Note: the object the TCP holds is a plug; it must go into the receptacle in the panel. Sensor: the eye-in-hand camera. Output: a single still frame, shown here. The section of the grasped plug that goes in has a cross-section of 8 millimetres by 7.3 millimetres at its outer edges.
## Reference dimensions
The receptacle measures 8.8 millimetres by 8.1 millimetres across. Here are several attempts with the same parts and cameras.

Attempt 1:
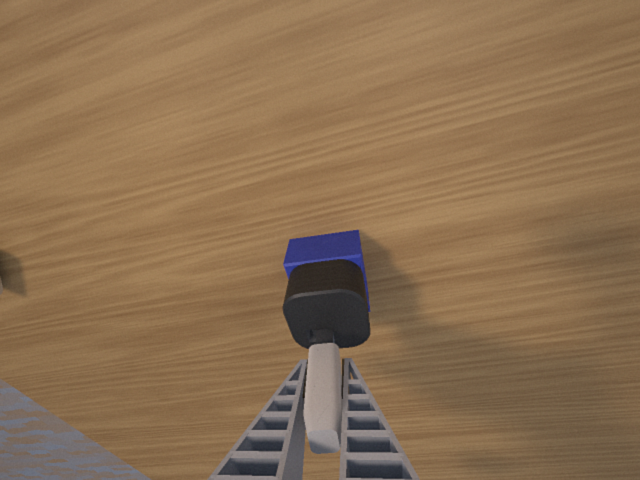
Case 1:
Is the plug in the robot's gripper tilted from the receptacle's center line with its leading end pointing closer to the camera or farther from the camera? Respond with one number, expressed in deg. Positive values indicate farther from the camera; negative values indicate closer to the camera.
11

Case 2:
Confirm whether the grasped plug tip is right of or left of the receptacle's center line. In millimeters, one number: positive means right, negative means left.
4.7

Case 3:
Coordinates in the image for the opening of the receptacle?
[315, 335]

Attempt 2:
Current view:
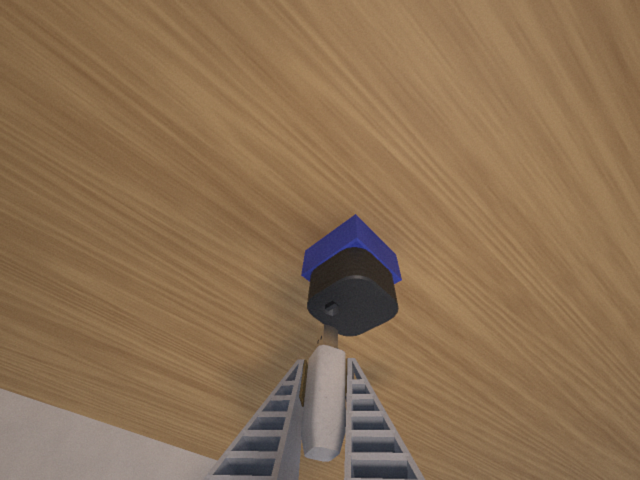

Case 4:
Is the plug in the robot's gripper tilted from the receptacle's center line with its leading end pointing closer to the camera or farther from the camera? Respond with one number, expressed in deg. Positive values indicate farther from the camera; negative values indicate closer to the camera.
0

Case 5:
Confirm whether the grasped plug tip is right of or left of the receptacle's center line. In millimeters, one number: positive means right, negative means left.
-1.1

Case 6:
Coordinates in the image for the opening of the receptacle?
[331, 308]

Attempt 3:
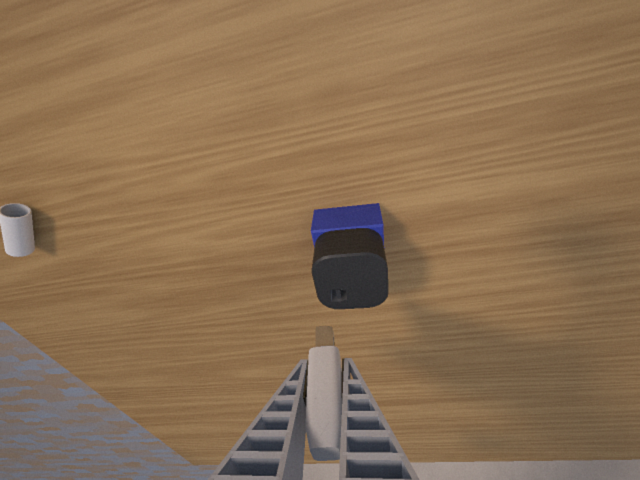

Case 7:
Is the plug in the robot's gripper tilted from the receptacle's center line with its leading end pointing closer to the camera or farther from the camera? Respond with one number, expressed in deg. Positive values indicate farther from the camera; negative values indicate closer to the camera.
1

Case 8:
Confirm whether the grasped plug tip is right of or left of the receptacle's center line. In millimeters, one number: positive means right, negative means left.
-5.6

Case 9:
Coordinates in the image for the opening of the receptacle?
[338, 295]

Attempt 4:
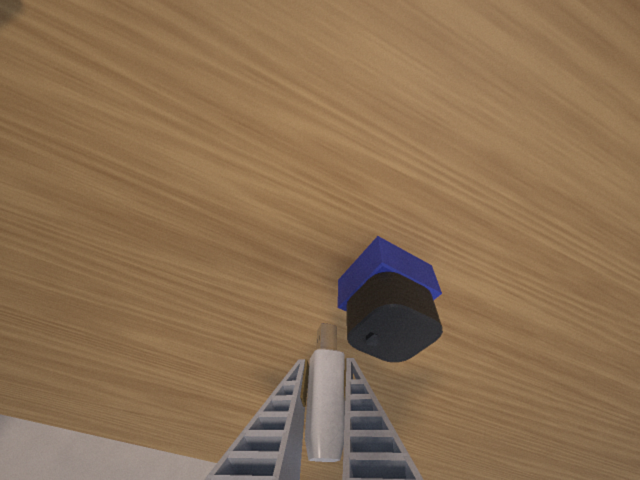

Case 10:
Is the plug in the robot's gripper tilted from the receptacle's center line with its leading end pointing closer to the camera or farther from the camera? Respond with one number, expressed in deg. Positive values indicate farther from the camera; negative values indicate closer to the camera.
-12

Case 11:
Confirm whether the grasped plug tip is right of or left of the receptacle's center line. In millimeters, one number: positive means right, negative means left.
-20.0

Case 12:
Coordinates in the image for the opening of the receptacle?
[372, 339]

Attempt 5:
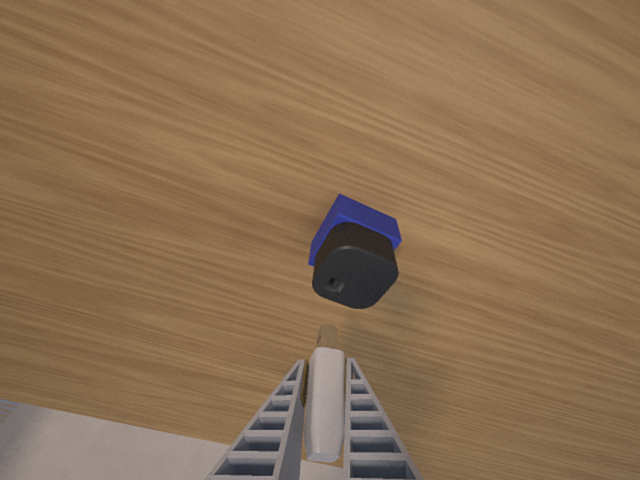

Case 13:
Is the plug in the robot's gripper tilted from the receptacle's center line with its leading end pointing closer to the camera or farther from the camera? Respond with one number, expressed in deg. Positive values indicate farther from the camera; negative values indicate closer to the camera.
-6

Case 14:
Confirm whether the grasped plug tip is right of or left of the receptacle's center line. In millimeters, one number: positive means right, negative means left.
-2.6

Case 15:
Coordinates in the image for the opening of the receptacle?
[335, 285]

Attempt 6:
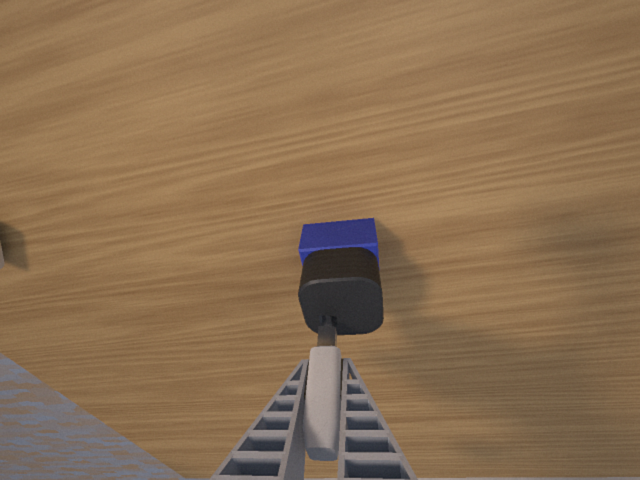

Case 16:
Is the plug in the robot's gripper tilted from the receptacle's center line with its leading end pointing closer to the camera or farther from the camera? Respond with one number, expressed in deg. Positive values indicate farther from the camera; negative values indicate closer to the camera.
0

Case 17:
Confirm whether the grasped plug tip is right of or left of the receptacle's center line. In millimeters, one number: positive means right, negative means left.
0.0

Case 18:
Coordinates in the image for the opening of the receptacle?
[328, 321]
